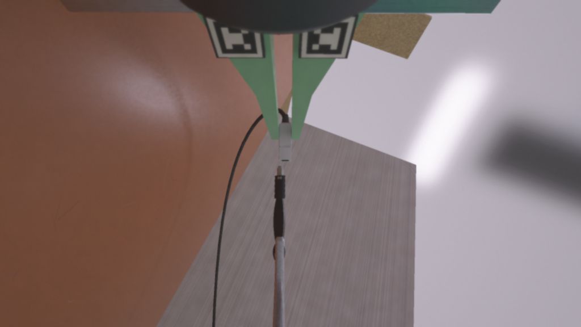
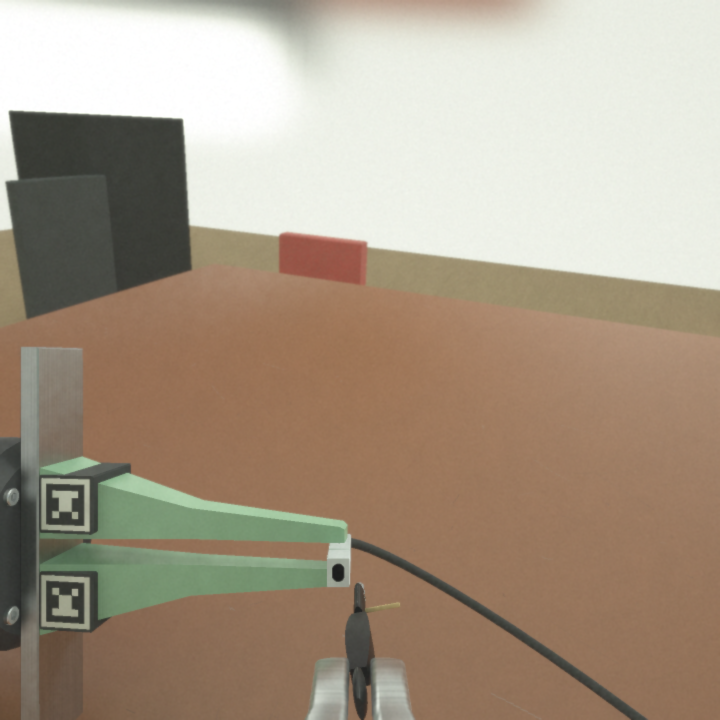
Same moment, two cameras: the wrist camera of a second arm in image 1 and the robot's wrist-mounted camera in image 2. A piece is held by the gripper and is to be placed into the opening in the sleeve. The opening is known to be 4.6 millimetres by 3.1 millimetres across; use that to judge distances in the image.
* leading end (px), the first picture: (280, 165)
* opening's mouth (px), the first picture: (285, 160)
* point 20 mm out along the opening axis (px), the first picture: (284, 193)
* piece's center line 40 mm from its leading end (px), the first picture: (279, 232)
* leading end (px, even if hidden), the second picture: (359, 587)
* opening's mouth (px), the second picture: (338, 572)
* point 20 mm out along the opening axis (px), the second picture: (335, 602)
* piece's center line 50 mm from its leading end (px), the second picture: (360, 690)
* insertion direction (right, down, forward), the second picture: [0.00, 0.00, 1.00]
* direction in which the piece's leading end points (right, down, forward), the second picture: [0.00, 0.00, 1.00]
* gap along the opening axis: 1.8 mm
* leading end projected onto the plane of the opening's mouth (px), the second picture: (359, 584)
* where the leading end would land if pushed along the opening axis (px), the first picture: (280, 163)
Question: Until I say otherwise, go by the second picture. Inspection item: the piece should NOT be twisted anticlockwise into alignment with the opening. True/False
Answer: True
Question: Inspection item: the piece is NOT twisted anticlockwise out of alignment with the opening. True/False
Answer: False
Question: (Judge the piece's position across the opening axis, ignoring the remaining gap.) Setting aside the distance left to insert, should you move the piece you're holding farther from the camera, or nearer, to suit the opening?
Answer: Nearer
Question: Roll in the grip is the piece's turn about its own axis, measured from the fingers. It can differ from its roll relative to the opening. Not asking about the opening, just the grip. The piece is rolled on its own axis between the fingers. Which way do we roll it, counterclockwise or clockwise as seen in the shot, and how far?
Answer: Clockwise, 10°
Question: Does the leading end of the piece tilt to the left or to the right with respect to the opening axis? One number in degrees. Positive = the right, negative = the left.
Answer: 0
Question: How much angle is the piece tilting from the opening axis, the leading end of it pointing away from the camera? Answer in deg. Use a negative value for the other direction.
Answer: 0
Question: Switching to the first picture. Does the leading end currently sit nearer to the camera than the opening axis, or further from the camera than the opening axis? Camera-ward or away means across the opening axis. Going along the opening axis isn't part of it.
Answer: further
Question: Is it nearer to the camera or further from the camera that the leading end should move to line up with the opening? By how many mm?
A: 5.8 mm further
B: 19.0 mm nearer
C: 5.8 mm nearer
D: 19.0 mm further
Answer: C
